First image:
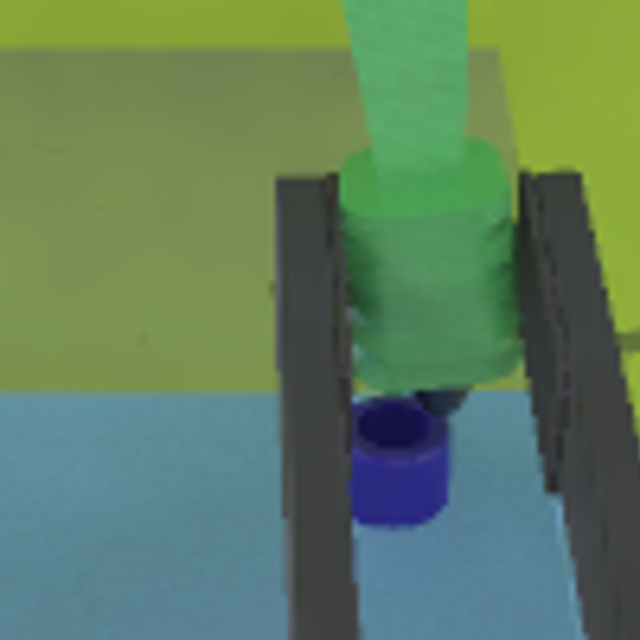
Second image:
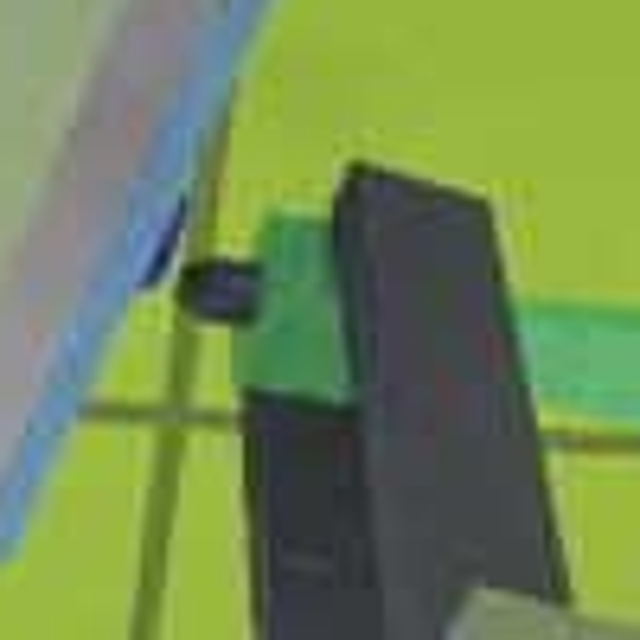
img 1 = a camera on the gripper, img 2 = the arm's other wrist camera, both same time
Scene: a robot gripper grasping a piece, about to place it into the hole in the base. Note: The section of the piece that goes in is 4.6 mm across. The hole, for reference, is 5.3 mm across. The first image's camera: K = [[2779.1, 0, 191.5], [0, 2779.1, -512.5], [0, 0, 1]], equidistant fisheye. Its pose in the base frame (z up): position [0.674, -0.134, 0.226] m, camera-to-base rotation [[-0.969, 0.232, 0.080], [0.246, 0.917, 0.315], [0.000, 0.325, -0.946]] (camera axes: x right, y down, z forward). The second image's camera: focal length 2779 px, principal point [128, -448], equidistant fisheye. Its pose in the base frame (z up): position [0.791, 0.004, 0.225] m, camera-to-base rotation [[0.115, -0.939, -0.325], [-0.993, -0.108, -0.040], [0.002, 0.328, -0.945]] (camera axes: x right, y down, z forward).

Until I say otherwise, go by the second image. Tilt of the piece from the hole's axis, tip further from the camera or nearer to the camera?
further
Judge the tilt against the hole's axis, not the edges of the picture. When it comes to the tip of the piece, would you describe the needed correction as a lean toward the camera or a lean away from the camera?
Toward
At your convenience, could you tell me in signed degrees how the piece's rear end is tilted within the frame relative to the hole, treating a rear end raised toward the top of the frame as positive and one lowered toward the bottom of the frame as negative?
+6°
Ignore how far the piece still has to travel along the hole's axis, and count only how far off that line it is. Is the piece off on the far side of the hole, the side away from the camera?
Yes
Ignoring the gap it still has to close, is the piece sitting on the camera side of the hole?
No
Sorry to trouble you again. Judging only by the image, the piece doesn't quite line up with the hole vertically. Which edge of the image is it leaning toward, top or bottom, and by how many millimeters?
Bottom, 2.9 mm
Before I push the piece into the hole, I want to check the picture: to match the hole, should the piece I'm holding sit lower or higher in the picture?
higher
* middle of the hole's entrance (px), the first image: [394, 425]
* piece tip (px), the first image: [443, 405]
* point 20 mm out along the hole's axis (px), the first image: [405, 193]
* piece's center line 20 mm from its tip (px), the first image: [421, 170]
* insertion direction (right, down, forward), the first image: [0.00, 0.95, 0.32]
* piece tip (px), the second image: [178, 283]
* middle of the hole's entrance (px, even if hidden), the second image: [168, 234]
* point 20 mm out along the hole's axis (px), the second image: [442, 318]
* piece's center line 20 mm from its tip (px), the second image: [461, 335]
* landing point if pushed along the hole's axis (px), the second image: [150, 274]
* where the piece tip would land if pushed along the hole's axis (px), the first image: [441, 426]
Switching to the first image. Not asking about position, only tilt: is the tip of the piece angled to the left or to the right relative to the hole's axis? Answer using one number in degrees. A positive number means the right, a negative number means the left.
7
